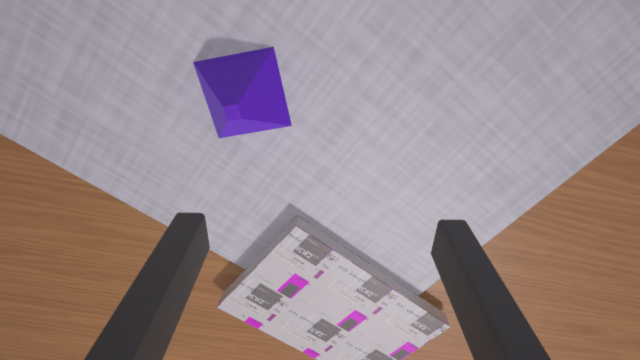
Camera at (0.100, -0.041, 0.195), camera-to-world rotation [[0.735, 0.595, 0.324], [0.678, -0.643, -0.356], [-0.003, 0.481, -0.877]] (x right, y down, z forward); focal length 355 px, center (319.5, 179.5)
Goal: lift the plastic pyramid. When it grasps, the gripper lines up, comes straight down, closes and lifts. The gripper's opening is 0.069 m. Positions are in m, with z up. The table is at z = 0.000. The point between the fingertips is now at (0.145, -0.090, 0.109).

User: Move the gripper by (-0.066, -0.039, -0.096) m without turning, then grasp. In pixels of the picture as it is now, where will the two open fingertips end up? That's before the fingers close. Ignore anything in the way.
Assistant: (110, 95) and (243, 99)

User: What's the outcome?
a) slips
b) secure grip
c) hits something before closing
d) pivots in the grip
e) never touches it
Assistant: c

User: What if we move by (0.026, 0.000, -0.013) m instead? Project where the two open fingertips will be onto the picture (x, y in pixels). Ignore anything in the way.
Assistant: (278, 249) and (469, 254)

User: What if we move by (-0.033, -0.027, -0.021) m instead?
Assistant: (101, 190) and (298, 195)
